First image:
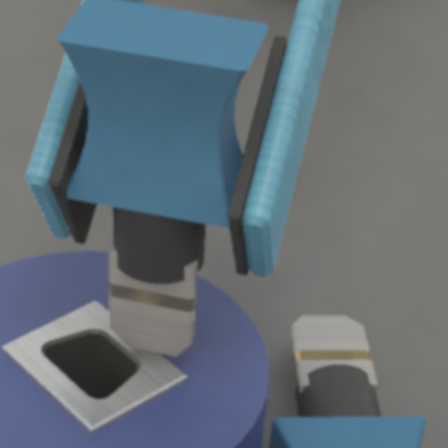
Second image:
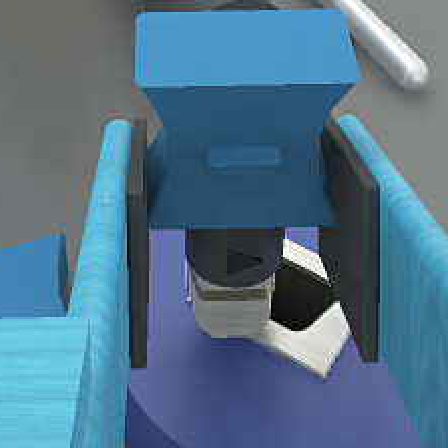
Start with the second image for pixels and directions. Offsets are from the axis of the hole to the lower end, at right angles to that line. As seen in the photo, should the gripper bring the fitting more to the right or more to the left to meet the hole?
It should bring it more to the right.
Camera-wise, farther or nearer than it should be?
Nearer
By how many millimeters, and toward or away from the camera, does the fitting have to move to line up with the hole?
8.1 mm away from the camera.
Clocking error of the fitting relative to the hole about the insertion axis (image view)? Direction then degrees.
CCW 34 deg
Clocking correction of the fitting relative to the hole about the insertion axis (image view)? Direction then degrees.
CW 34 deg
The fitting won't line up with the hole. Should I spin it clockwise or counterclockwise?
Spin it 34° clockwise.
